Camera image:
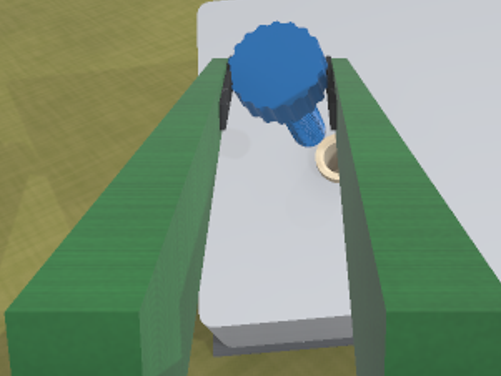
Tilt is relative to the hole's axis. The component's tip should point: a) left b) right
a
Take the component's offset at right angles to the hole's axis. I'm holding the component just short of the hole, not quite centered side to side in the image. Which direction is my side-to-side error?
Leftward.
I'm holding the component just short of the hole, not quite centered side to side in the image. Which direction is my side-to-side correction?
Rightward.
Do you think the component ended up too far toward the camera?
Yes
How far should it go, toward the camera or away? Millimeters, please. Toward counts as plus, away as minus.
-1.0 mm
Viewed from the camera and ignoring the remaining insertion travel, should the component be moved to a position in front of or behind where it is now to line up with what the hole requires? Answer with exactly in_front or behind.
behind
